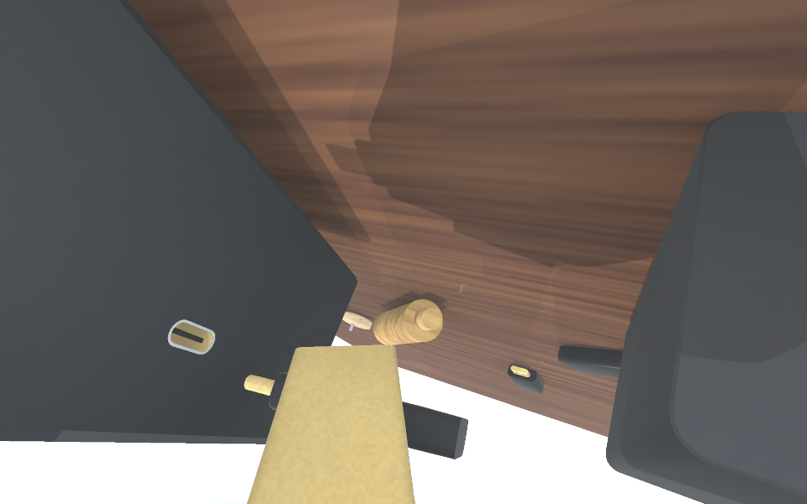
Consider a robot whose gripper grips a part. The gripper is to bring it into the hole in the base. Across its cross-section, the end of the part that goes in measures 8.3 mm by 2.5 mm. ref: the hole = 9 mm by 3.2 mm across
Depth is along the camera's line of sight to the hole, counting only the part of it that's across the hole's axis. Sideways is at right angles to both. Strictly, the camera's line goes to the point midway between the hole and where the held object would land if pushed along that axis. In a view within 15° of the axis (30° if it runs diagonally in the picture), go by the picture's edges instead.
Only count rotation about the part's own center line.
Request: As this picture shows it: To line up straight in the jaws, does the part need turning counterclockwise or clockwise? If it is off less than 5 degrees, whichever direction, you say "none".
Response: clockwise
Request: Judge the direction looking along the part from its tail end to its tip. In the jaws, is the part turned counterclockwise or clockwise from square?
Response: counterclockwise
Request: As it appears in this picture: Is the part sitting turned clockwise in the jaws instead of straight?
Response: no
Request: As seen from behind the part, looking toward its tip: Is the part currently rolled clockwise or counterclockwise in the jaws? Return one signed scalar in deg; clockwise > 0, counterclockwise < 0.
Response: -23
